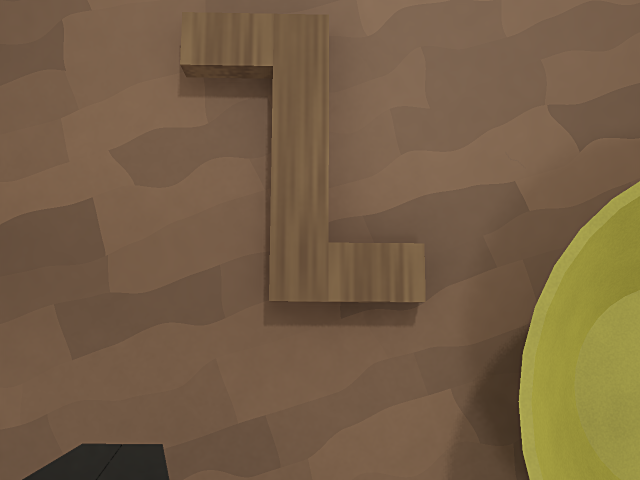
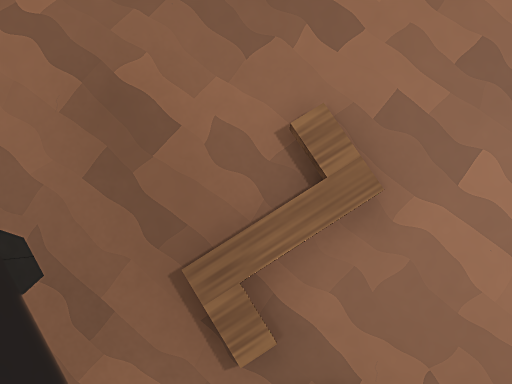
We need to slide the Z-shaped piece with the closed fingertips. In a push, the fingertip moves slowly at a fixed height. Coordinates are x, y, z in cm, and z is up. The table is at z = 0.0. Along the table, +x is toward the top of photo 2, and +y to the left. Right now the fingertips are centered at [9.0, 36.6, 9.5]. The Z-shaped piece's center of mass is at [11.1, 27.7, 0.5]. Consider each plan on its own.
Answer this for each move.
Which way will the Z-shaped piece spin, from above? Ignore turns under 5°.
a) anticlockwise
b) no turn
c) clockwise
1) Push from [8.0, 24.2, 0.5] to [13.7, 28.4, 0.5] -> a
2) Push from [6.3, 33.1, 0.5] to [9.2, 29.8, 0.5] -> b
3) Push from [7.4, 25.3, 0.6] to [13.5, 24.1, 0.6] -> a
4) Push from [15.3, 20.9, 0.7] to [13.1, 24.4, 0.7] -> b
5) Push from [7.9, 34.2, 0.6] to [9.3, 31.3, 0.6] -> b
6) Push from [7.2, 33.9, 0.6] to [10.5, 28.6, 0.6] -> b
